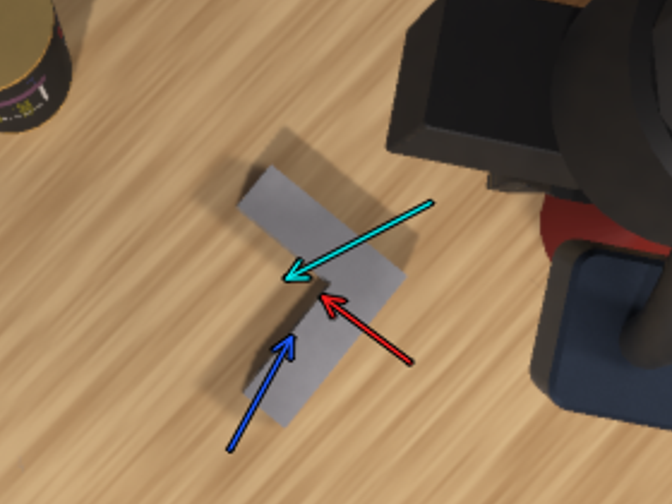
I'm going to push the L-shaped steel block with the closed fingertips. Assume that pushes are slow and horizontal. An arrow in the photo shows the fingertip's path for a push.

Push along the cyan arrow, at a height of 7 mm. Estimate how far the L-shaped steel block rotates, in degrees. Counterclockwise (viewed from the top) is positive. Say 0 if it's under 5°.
19
